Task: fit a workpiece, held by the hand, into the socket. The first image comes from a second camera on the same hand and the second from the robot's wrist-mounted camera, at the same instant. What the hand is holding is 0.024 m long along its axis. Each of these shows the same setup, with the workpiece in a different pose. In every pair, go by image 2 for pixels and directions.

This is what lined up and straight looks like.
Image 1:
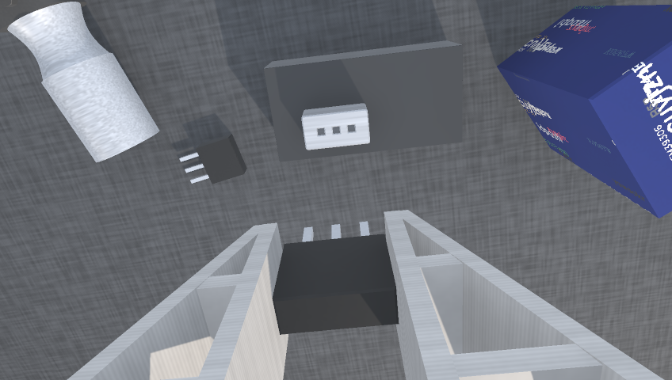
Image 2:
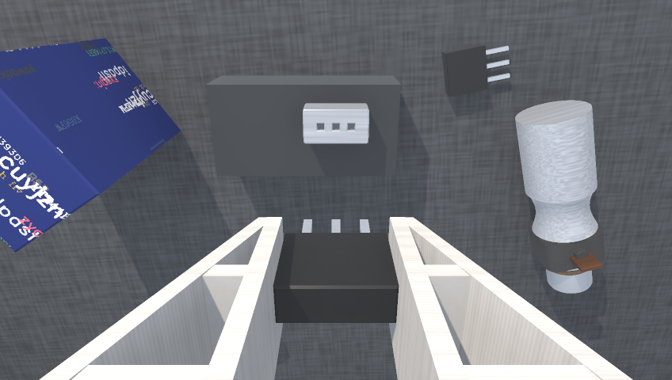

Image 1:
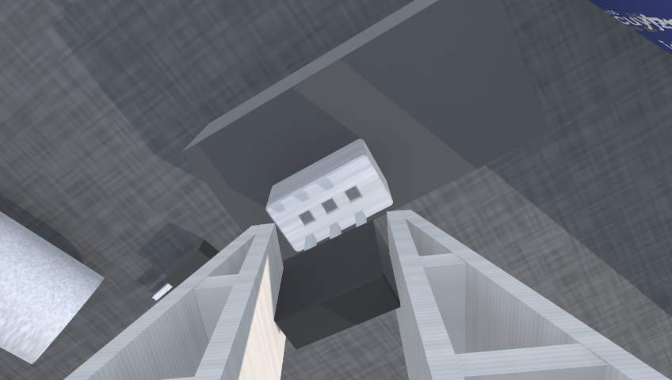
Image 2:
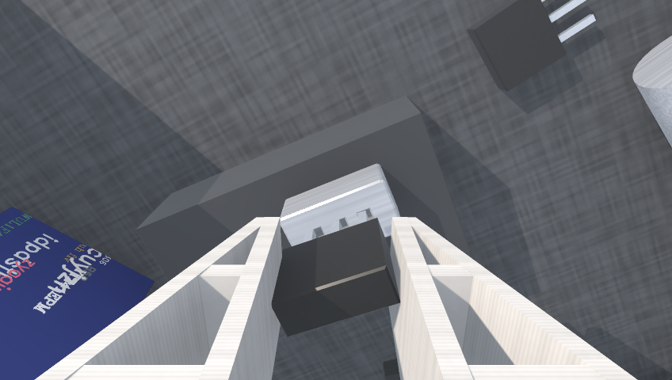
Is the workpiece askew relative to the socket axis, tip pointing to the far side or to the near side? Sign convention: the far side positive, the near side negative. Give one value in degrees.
0.0
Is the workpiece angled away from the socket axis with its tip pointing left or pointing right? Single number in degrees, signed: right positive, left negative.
0.0
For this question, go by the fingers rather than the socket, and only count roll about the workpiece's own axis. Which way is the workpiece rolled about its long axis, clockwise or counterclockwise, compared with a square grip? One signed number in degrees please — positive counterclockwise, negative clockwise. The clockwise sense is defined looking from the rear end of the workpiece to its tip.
21.0
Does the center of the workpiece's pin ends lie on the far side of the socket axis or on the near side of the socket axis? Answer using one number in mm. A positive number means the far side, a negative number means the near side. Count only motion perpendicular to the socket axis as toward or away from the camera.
-2.3
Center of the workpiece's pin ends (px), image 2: (336, 224)
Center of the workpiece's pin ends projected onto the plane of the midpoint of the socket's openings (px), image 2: (336, 215)

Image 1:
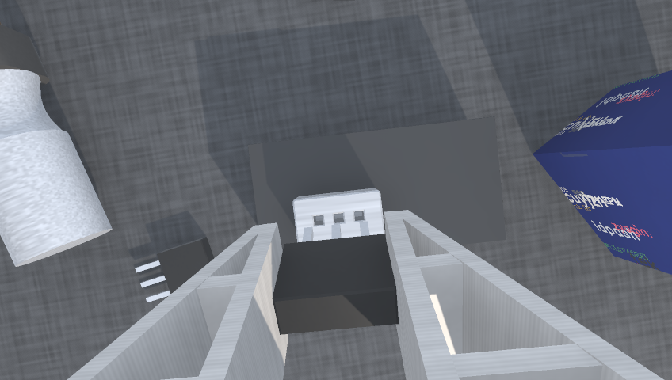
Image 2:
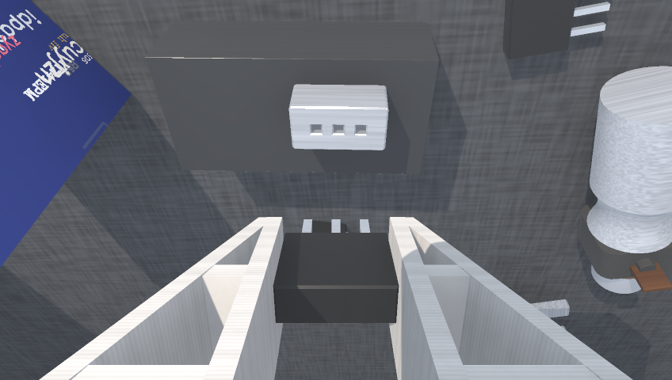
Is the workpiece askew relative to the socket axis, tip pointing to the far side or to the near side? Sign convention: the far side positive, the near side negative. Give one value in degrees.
19.7
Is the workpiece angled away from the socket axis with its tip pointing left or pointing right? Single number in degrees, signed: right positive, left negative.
-1.2
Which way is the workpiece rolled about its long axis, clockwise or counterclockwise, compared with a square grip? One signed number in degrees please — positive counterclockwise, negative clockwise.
0.0
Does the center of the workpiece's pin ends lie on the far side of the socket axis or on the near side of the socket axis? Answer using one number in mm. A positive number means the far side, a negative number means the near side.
1.6
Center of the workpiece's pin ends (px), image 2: (335, 222)
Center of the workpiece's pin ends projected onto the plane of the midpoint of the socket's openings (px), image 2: (340, 135)
